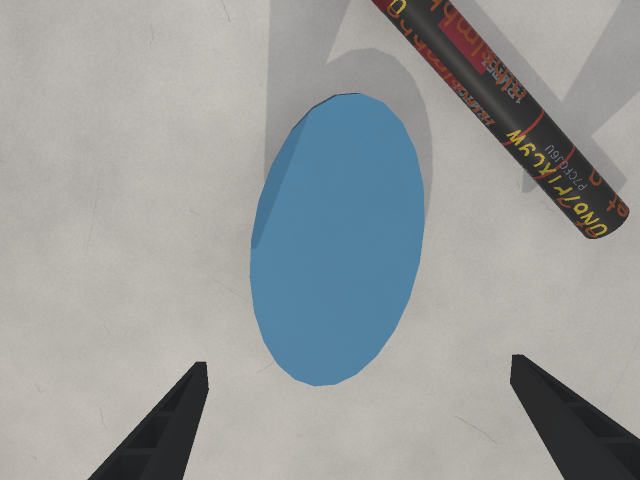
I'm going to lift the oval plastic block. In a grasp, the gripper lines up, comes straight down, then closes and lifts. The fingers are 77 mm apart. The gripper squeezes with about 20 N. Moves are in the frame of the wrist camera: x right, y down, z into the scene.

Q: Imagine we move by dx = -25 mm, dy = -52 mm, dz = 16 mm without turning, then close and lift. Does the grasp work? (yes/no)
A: no

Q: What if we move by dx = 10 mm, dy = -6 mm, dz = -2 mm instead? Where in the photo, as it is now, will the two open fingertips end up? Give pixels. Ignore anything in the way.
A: [244, 355] and [552, 348]

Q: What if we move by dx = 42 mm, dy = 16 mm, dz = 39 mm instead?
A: [360, 394] and [596, 389]

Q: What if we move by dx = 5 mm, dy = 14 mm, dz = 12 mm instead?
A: [235, 414] and [514, 408]

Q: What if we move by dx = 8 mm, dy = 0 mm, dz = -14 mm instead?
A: [231, 391] and [570, 384]

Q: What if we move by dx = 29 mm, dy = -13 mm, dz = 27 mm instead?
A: [321, 311] and [574, 306]

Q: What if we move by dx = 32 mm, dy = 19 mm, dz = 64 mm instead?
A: [329, 382] and [535, 378]

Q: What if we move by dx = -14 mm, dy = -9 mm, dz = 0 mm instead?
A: [151, 338] and [454, 332]

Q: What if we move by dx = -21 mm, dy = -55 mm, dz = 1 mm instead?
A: [124, 158] and [426, 152]
